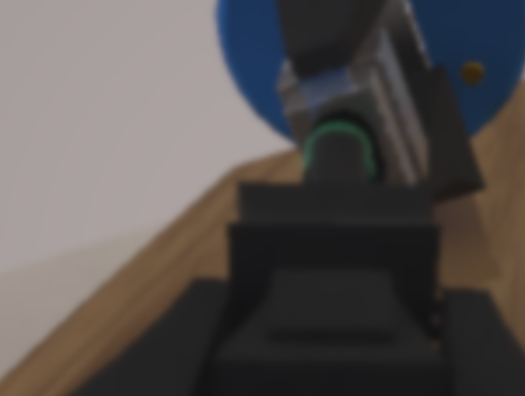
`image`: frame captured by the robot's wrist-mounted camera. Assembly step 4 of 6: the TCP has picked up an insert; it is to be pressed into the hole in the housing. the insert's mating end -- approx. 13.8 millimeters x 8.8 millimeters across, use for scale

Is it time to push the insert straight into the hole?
Not yet. Swing the insert's back end 3 degrees to the left, pivoting on its leading end. Roll it 21 degrees anticlockwise, as seen from its back end. Shift the insert 1 mm to the right and 2 mm further from the camera. Then slide it straight in.
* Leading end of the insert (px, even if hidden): [337, 170]
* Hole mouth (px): [349, 155]
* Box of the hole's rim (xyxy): [310, 109, 387, 199]
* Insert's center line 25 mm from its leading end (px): [335, 255]
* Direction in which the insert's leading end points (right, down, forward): [-0.01, -0.47, 0.88]
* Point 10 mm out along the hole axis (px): [344, 184]
